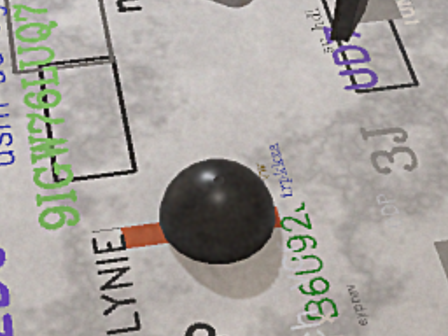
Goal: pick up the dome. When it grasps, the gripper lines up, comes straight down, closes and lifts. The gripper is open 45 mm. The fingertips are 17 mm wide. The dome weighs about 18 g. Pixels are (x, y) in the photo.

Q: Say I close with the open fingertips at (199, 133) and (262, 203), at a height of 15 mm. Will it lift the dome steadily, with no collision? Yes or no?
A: No
